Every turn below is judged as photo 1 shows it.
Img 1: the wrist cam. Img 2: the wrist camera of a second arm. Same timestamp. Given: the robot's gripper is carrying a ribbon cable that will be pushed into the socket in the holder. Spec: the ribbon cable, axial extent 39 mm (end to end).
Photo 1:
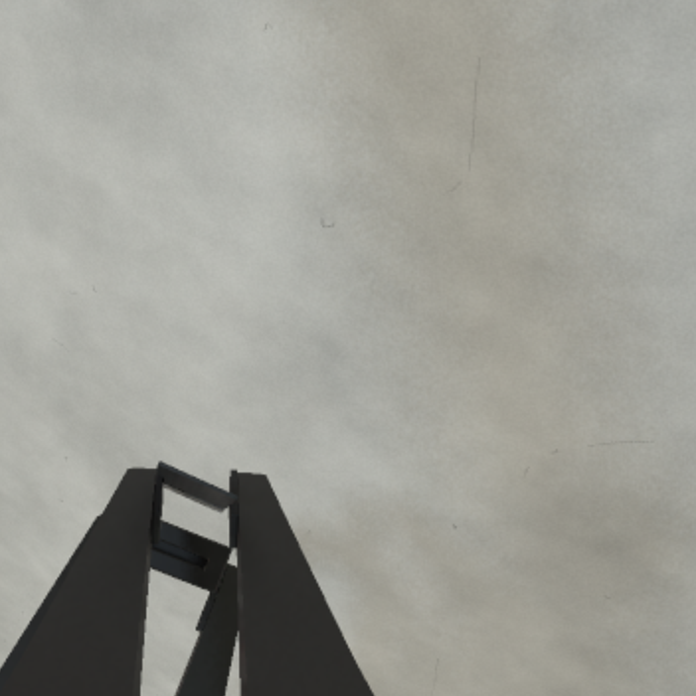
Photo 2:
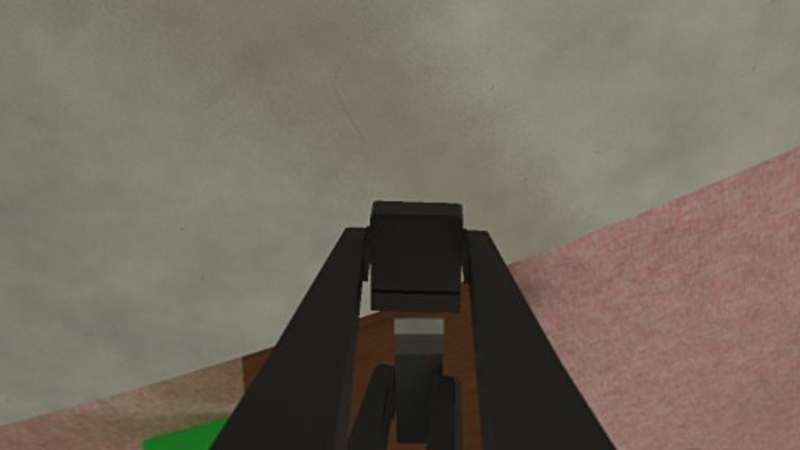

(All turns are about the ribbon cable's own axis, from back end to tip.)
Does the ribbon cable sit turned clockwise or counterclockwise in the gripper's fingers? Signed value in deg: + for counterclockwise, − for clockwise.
-22
